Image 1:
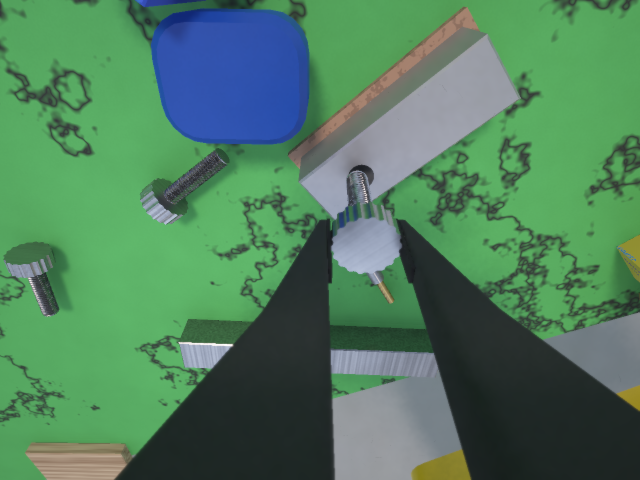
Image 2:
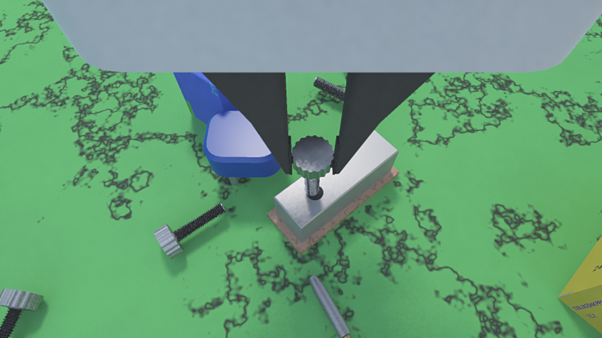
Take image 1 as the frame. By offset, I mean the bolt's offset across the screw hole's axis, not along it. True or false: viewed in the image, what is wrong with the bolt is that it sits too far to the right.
False
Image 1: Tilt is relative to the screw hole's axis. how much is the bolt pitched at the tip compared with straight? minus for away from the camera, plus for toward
+2°
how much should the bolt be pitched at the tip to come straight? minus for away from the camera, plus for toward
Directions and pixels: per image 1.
-2°
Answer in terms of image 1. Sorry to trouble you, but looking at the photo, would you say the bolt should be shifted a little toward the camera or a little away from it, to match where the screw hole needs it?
away
